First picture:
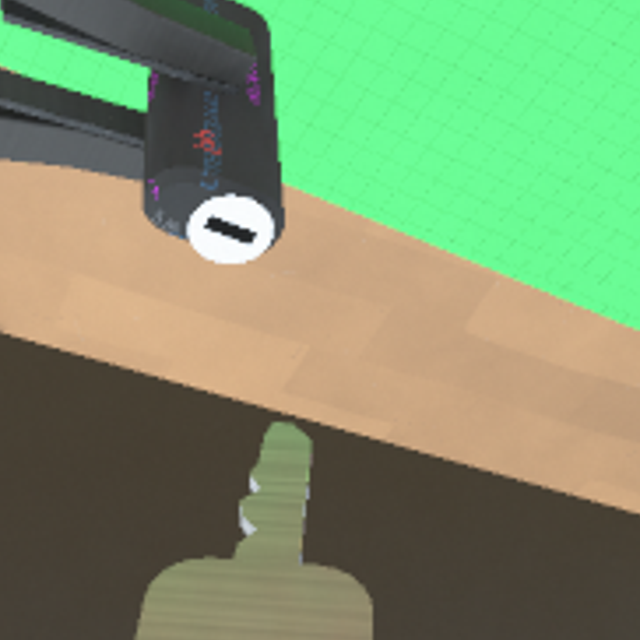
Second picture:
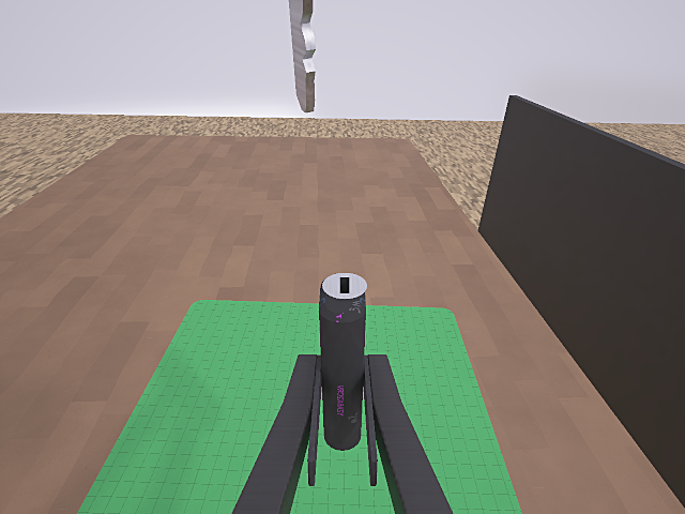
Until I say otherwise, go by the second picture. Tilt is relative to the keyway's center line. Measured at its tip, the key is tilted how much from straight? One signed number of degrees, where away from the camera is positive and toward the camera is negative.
+9°
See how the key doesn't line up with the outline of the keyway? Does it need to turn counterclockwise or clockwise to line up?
clockwise
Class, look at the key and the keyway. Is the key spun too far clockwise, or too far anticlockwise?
anticlockwise
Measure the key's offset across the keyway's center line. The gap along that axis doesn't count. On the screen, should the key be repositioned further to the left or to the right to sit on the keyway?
It should be repositioned further to the right.
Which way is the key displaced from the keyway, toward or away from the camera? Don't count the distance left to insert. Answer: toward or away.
away
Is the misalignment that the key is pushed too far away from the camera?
Yes
